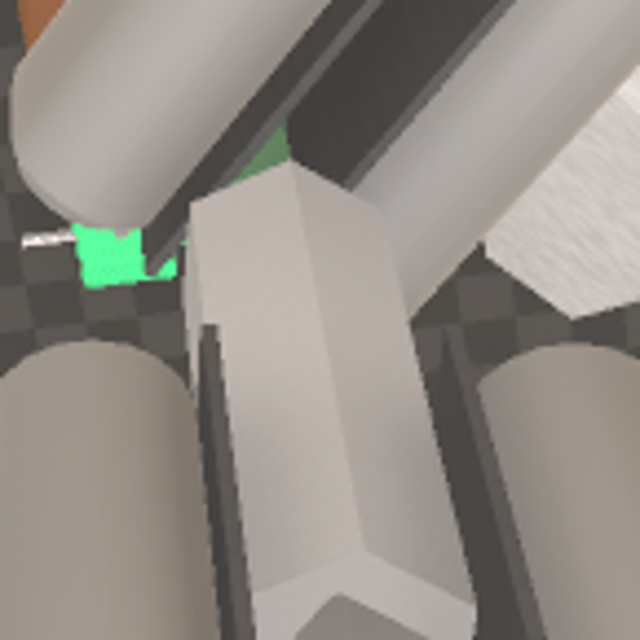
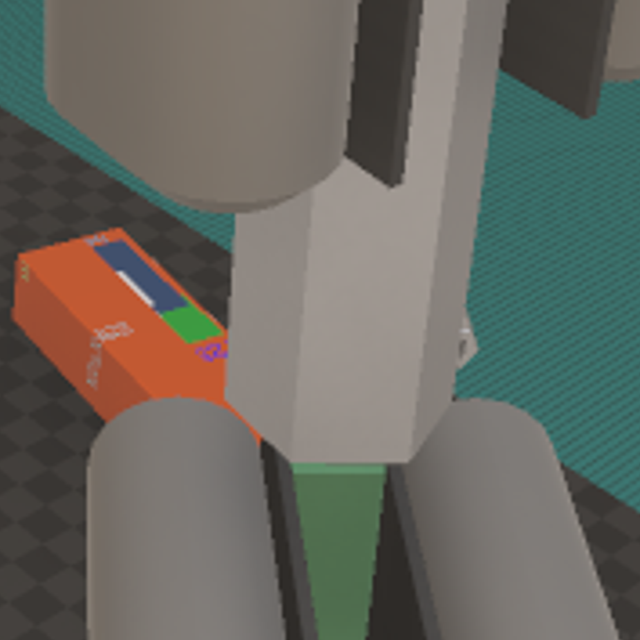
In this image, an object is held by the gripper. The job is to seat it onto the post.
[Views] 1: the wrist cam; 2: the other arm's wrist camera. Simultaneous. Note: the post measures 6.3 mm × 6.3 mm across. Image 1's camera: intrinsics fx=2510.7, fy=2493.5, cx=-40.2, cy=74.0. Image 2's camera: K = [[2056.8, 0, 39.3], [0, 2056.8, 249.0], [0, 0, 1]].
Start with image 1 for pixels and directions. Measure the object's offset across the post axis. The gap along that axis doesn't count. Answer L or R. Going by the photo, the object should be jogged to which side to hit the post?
L
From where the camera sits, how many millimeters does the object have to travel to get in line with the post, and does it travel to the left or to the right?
2.4 mm, to the left
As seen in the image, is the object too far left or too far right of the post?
Too far right
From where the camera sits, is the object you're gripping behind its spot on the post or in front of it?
In front
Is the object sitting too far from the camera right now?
No
